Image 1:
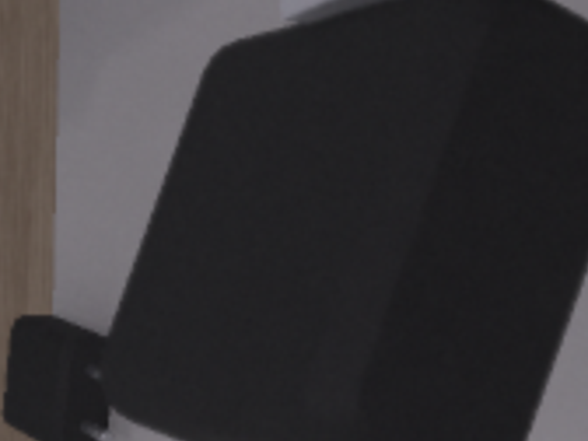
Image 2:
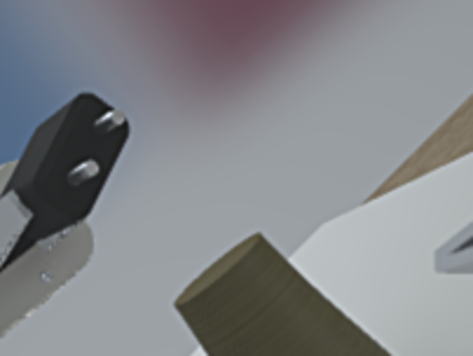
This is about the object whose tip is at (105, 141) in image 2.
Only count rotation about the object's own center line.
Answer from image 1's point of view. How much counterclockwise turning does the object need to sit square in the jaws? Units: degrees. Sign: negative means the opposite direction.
+23
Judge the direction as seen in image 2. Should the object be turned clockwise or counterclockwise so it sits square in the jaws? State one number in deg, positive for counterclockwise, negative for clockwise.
-23
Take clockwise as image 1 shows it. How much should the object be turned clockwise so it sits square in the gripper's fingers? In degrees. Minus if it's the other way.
-23
